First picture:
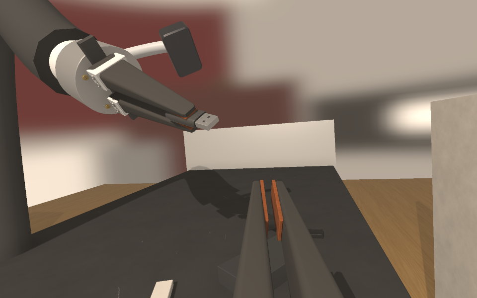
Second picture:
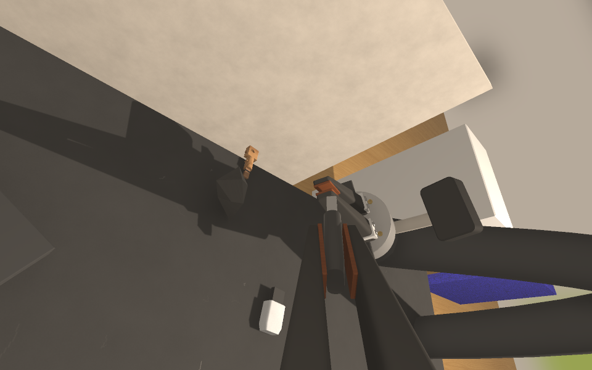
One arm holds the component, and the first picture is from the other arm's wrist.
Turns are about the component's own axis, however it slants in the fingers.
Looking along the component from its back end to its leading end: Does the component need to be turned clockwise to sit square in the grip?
yes
